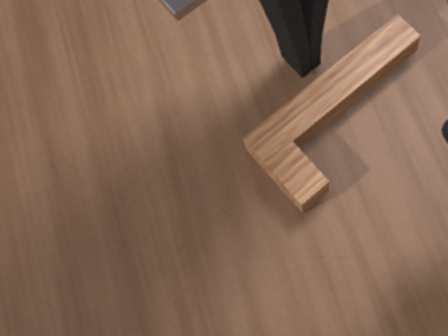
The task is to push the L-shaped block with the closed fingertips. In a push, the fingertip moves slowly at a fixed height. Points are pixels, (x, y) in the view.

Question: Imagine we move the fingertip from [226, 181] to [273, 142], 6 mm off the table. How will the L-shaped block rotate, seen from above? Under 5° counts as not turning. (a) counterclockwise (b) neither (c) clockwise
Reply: b
